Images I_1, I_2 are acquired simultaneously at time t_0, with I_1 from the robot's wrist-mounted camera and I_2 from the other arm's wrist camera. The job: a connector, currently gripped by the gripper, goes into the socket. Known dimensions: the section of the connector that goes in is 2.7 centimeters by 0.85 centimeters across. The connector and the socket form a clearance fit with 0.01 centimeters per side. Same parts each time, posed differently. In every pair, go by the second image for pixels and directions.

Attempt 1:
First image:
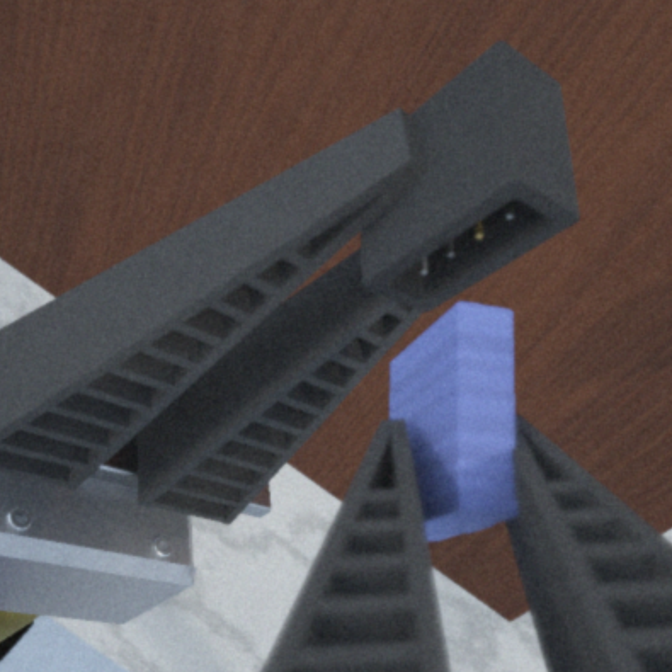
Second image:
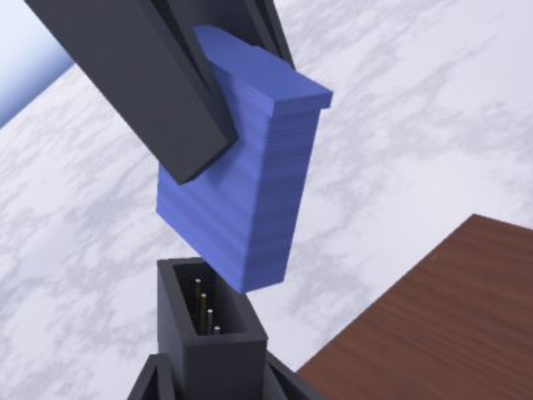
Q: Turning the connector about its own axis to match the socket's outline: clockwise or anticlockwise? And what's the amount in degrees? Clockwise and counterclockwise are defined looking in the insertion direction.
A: 21 deg clockwise

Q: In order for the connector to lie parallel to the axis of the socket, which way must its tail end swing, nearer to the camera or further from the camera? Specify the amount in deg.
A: 8 deg further

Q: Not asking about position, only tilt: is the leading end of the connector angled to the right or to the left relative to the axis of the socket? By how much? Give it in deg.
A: 4 deg left

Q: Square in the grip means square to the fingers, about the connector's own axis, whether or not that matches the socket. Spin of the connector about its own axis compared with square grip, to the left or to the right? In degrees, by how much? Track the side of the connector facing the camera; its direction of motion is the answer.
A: 19 deg left

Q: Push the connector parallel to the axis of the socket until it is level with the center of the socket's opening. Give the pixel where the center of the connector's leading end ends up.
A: (212, 309)

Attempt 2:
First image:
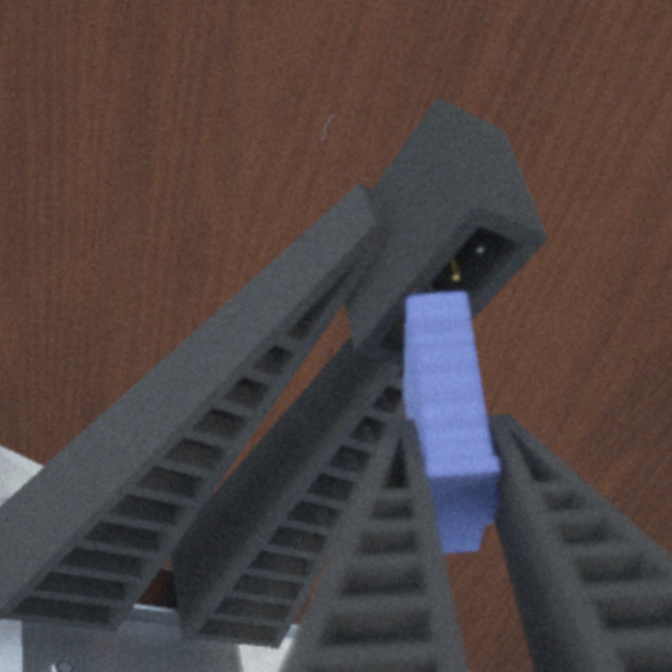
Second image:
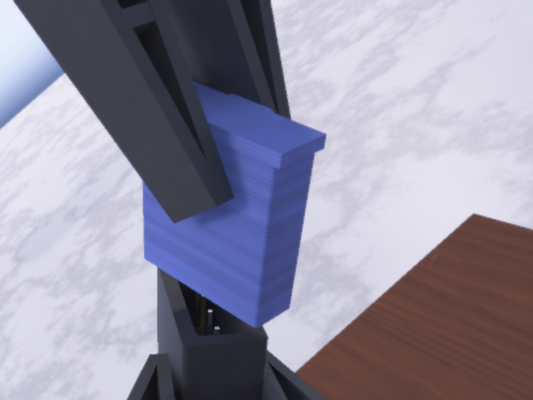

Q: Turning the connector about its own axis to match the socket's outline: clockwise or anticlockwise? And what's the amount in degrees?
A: 34 deg clockwise

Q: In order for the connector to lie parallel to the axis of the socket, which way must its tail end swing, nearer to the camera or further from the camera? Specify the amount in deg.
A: 8 deg further

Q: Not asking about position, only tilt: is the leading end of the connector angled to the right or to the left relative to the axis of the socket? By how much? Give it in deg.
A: 1 deg left

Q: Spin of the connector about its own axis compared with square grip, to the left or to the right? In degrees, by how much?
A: 0 deg

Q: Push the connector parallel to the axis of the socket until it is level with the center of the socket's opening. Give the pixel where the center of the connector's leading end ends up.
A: (212, 310)

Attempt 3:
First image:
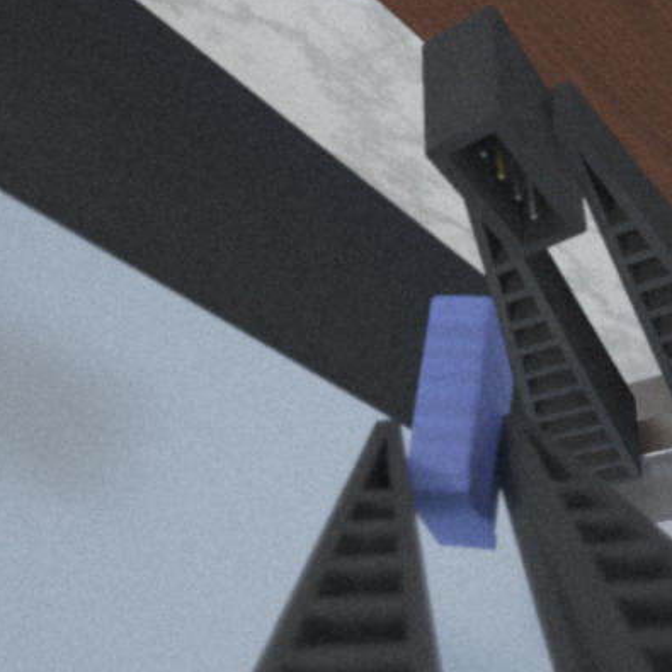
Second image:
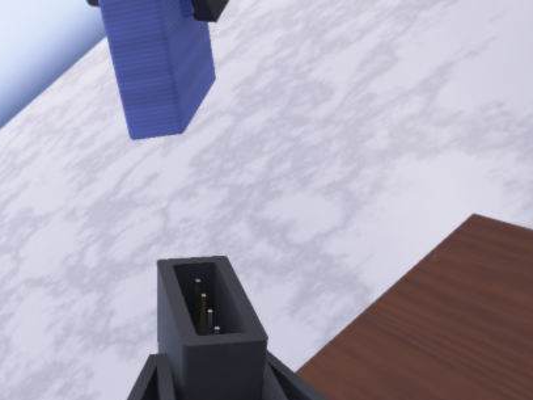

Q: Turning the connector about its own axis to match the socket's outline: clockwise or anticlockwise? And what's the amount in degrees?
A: 22 deg anticlockwise

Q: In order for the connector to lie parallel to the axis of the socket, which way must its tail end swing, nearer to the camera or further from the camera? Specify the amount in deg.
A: 2 deg further

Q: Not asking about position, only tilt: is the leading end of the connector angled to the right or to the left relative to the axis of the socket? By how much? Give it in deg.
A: 11 deg right

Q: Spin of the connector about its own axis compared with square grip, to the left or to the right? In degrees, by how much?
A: 15 deg right

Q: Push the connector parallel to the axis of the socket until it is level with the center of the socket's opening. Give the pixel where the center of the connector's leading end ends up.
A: (175, 282)

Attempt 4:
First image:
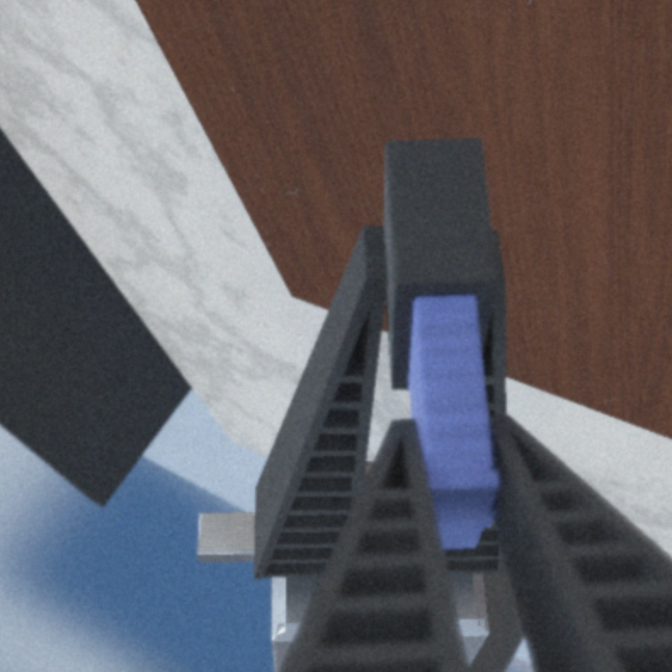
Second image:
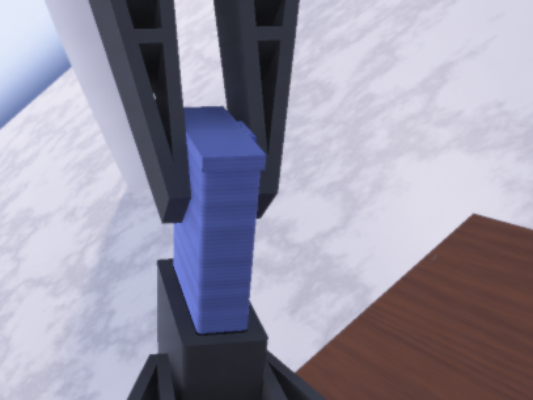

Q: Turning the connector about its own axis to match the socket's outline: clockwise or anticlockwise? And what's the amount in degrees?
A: 0 deg

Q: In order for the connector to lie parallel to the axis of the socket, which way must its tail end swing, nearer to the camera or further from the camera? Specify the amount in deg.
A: 0 deg

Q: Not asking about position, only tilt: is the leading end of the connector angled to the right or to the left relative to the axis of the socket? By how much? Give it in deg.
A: 0 deg

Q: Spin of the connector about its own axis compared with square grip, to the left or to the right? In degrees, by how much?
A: 0 deg

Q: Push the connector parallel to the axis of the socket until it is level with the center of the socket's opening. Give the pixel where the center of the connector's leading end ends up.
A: (207, 295)

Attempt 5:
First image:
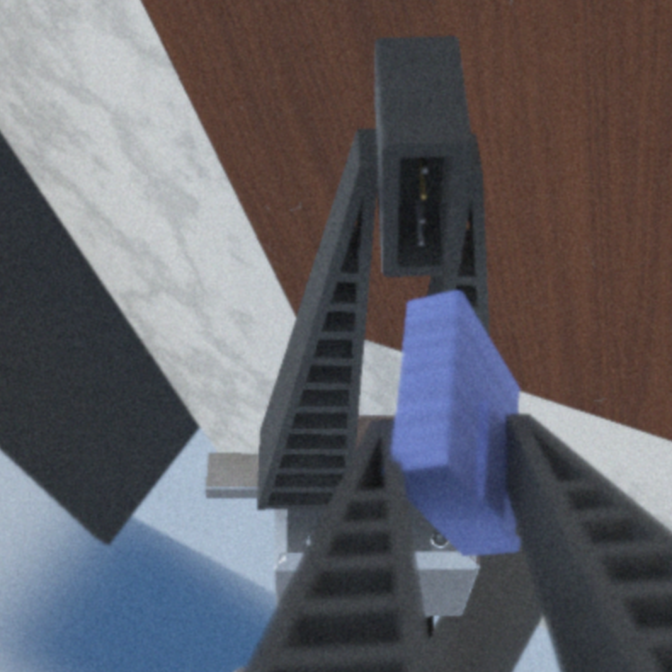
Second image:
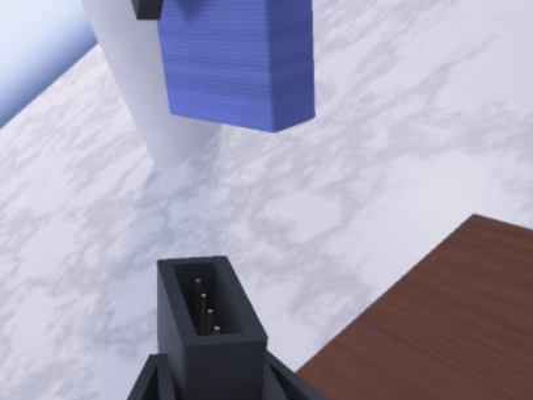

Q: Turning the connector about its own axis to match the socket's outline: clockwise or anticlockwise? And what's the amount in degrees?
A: 26 deg clockwise

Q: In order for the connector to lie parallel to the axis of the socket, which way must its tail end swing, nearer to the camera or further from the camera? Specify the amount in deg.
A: 0 deg

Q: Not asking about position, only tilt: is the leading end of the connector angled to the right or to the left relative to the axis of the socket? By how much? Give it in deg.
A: 9 deg right

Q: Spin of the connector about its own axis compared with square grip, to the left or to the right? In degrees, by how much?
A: 26 deg right

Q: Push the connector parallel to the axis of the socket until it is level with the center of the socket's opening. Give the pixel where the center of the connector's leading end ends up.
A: (227, 284)

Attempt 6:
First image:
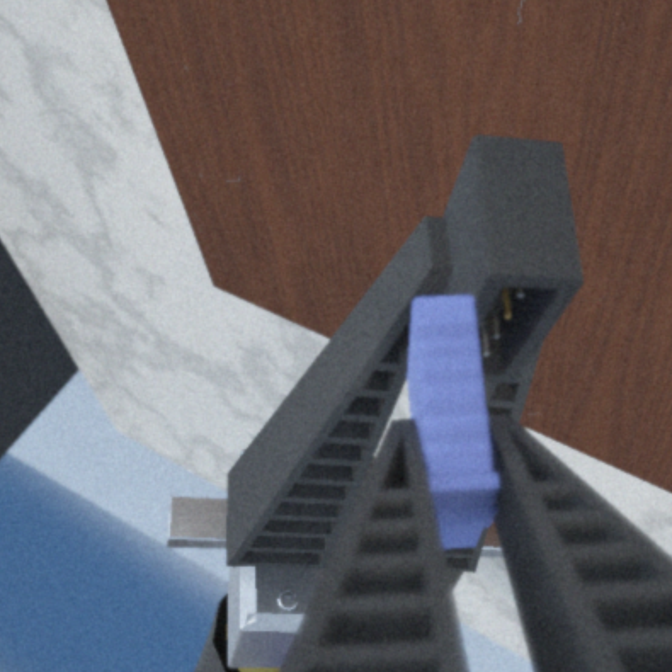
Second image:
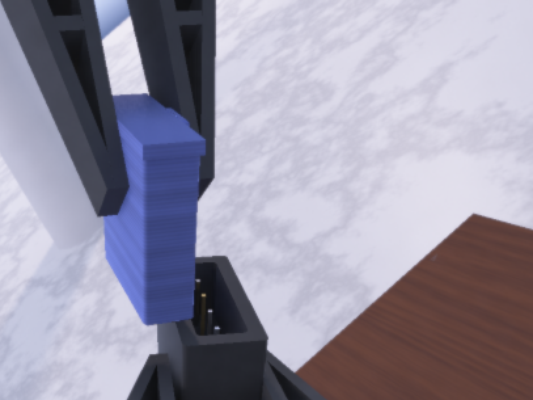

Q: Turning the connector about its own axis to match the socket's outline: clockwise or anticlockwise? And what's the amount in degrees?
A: 10 deg clockwise

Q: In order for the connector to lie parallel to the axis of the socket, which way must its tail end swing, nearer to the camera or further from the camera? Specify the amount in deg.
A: 0 deg

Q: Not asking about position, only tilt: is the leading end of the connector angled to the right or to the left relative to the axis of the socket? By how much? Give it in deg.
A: 1 deg left

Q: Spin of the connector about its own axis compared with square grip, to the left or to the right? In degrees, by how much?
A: 0 deg

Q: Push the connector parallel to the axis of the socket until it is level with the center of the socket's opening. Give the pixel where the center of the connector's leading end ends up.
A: (146, 297)
